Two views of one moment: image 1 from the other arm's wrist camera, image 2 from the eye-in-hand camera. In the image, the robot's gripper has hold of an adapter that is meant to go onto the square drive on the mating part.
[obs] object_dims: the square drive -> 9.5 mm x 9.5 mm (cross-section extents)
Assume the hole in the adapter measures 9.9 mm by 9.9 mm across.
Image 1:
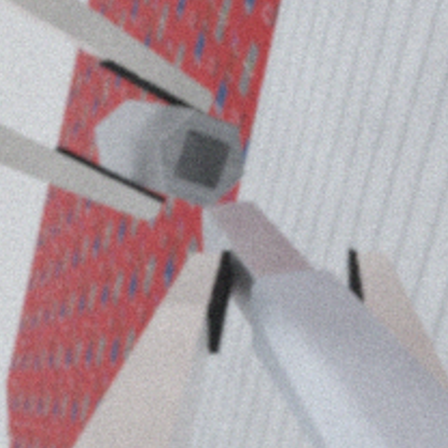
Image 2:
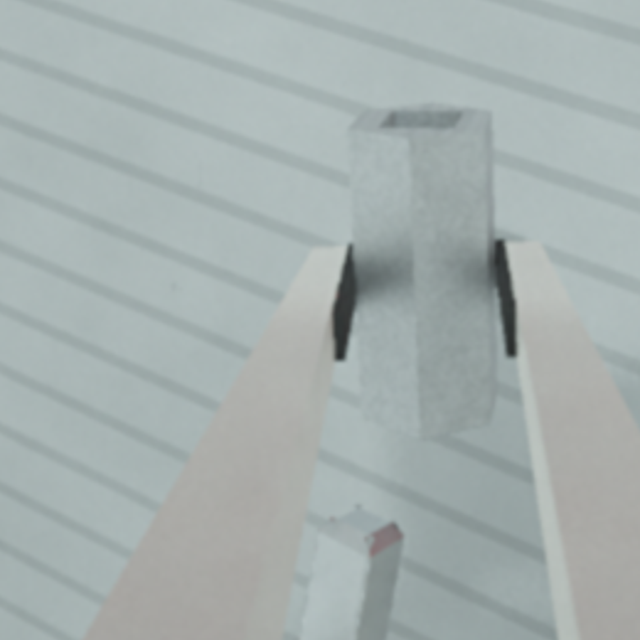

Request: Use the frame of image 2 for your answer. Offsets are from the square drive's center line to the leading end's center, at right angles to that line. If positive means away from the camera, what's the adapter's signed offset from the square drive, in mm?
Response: -3.5 mm
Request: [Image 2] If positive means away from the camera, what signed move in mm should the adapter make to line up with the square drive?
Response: +3.5 mm
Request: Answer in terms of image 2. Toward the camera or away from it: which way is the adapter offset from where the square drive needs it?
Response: Toward
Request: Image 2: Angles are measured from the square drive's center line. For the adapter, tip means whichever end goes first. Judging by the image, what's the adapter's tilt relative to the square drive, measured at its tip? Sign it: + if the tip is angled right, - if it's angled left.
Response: 11°
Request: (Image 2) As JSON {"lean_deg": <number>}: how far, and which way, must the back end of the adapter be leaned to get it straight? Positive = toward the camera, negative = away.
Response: {"lean_deg": -7}
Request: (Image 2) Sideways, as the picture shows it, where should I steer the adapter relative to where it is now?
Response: Further left
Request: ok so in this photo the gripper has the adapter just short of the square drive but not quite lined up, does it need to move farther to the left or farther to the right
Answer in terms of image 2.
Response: farther to the left
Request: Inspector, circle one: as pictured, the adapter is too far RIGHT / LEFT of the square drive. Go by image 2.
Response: Right
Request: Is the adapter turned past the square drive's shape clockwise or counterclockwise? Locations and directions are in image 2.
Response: counterclockwise
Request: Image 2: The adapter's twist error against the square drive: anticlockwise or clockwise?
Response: The twist error is anticlockwise.
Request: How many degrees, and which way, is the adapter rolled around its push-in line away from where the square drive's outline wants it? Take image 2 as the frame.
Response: 25° counterclockwise.
